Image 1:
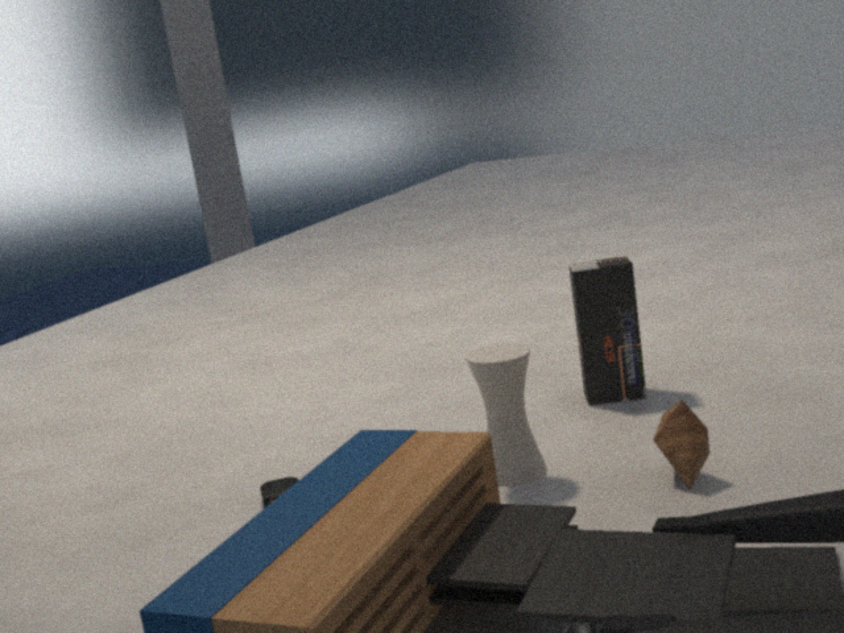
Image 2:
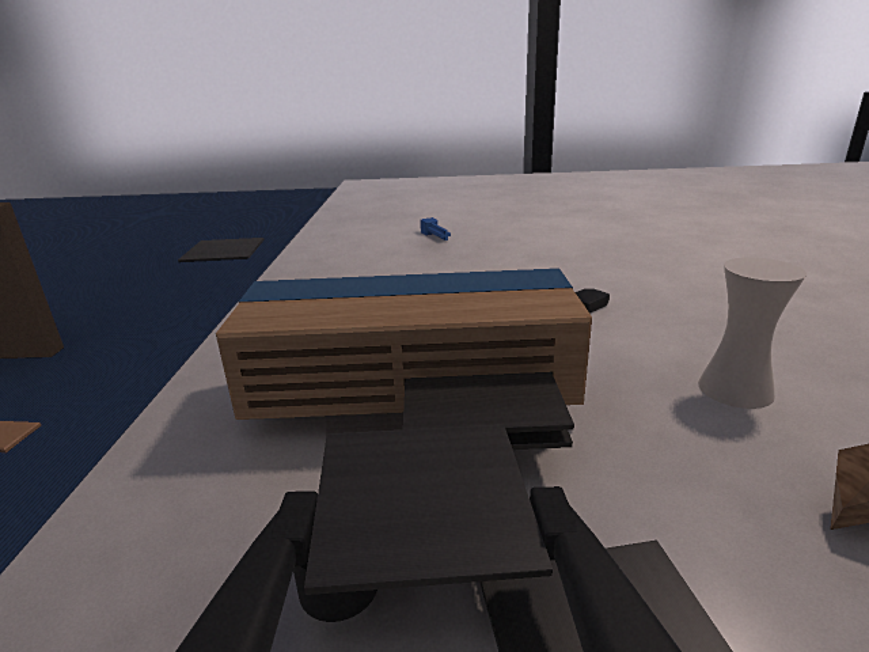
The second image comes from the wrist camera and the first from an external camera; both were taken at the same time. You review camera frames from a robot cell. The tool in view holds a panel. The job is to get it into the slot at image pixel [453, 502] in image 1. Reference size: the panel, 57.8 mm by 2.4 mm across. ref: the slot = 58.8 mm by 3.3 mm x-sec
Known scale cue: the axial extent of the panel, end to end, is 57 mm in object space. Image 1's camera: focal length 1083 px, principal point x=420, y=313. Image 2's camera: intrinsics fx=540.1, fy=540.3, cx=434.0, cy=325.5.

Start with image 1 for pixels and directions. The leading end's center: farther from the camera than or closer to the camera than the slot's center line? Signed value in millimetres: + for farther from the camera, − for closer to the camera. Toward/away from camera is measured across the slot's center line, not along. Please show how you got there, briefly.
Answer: Image 1: leading end at x=540, y=570, slot at x=453, y=502
Image 2: leading end at x=416, y=431, slot at x=478, y=345
Let g be the gap along the axis, d the offset away from image 1's camera, and s the offset downward in image 1
s ≈ 20.6 mm
In image 1 it looks 28.2 mm out along the axis: 0.92 g + 0.4 d - 0.01 s = 28.2
In image 2 it looks -25.6 mm across the axis (right is positive): 0.79 d - 0.61 s = -25.6
Solving: g = 38.0 mm, d = -16.5 mm
So: -16.5
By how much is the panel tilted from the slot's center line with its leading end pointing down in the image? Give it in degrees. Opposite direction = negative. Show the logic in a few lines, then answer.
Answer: Leading end at x=540, y=570
50 mm back along its center line: x=703, y=578
If it were straight, that would be at x=701, y=580
The difference has a component of 2.3 px up in the image
At about 3.46 px/mm, that's 2.3 / 3.46 = 0.7 mm
Its back end leans asin(0.7 / 50) = 1° that way, so its leading end points down in the image
So: 1
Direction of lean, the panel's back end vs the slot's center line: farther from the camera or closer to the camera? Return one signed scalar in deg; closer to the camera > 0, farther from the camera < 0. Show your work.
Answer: If it were straight, the panel would be seen about 71° from end-on
It's seen about 75° from end-on
Its back end leans 75 - 71 = 4° farther from the camera, so its leading end points closer to the camera
So: -4
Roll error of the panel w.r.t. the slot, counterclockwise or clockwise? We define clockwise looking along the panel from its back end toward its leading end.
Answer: clockwise
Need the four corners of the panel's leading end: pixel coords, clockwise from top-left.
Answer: x=560, y=529, x=561, y=535, x=516, y=618, x=516, y=611
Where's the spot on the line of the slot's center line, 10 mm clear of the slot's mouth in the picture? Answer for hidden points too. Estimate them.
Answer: x=480, y=503
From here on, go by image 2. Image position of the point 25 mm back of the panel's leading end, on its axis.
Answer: x=421, y=485
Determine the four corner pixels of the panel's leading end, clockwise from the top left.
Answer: x=327, y=433, x=503, y=423, x=503, y=429, x=328, y=439
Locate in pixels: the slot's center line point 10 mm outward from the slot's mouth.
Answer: x=481, y=358
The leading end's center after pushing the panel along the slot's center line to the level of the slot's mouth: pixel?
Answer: x=417, y=372
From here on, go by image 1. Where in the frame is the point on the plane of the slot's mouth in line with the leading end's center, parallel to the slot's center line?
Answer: x=430, y=563
